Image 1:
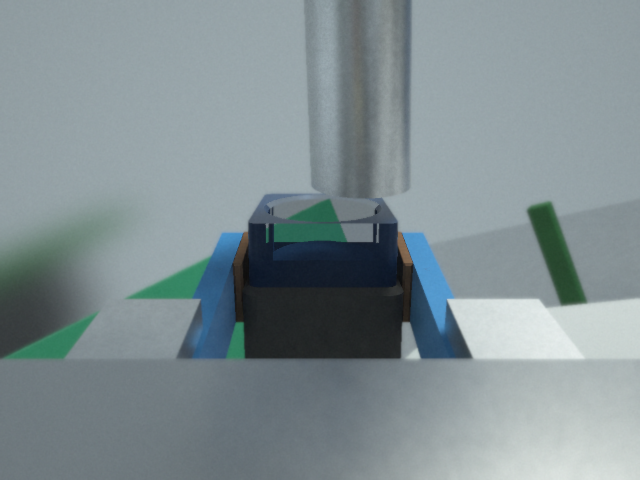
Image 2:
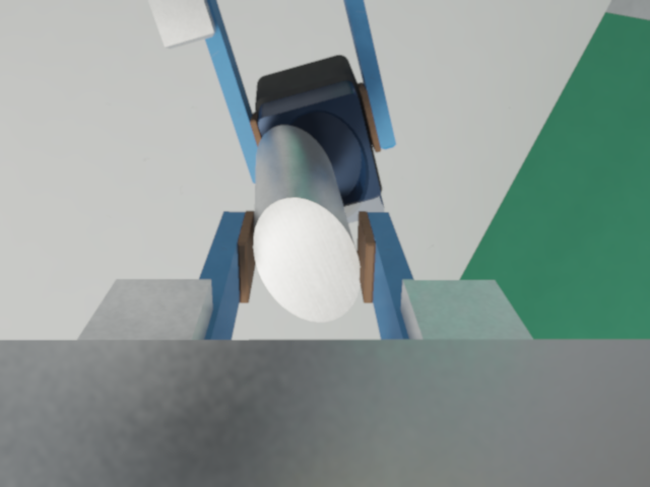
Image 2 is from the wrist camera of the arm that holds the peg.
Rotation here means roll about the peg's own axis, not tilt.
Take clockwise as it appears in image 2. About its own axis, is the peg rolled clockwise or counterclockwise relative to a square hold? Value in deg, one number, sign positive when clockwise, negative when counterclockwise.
-22.1
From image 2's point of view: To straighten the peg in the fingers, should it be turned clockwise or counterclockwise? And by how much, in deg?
clockwise, 22.1°
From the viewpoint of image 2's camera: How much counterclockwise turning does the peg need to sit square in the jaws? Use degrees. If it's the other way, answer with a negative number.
-22.1
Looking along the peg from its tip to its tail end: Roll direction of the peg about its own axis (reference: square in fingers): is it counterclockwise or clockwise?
clockwise
